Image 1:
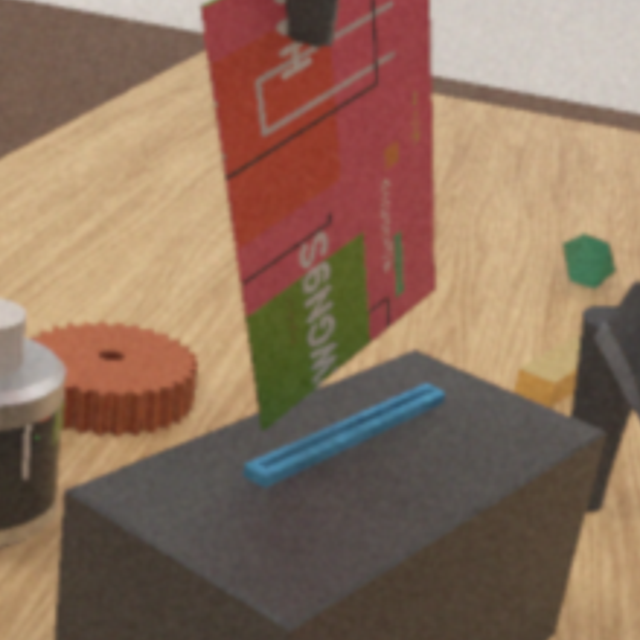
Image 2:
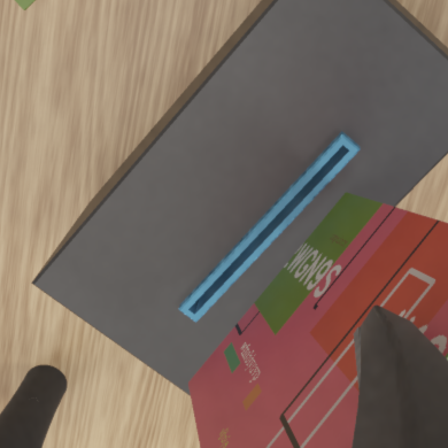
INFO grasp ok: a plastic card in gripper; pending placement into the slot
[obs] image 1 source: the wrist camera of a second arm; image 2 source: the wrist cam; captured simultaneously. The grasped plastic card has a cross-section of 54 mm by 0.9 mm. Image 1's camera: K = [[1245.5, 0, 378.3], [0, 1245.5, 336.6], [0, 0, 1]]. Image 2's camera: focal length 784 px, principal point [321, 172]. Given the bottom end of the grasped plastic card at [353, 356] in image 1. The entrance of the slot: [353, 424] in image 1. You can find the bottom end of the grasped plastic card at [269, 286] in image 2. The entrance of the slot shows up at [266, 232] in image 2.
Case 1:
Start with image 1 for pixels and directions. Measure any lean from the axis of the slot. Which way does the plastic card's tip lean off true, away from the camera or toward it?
Away
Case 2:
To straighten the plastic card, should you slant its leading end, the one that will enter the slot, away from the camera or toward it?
toward
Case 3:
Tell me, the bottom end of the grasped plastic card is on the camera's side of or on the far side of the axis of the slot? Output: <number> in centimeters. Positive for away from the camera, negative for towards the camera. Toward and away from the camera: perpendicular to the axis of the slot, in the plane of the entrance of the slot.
0.78
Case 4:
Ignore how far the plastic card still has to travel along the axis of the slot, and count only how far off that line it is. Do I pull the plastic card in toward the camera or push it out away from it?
Pull it in toward the camera, 7.8 mm.
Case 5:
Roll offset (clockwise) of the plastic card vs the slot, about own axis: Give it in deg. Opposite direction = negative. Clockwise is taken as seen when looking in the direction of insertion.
1
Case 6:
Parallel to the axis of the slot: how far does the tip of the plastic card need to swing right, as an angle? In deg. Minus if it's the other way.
-10
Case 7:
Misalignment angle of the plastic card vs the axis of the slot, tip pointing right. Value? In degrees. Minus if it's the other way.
10
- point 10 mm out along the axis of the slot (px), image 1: [361, 379]
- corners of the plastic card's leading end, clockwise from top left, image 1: [265, 426], [428, 292], [432, 294], [269, 428]
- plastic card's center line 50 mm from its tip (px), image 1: [337, 141]
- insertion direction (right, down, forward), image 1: [-0.15, 0.91, 0.38]
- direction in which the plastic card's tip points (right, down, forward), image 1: [0.04, 0.77, 0.64]
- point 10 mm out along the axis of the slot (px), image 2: [263, 251]
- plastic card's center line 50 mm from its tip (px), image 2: [320, 348]
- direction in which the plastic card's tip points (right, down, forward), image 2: [-0.22, -0.05, 0.97]
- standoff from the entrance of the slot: 1.12 cm
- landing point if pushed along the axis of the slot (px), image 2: [271, 264]
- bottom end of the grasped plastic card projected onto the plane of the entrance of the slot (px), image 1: [345, 405]
